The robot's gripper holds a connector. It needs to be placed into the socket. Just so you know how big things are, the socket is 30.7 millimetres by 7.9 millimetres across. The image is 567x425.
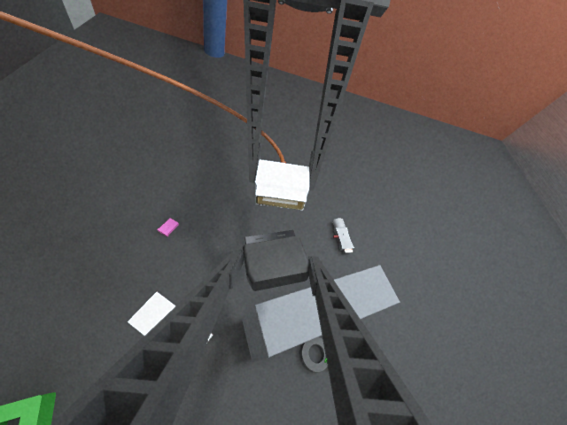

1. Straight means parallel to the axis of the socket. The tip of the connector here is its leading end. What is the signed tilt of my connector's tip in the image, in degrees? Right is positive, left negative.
-16.5°
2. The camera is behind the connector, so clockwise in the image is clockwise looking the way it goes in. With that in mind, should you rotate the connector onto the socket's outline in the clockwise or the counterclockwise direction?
Rotate it in the clockwise direction.
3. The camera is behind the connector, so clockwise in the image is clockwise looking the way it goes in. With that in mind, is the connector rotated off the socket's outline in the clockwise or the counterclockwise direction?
It's rotated off in the counterclockwise direction.
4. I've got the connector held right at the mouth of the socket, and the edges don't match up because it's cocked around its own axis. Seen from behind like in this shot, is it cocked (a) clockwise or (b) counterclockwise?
b
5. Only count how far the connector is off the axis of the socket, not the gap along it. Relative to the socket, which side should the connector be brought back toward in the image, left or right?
Right
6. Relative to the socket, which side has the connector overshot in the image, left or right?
Left
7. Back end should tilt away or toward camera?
away
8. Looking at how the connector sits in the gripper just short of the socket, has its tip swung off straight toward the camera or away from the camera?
Its tip has swung 14.0° away from the camera.
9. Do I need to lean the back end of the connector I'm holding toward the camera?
No.
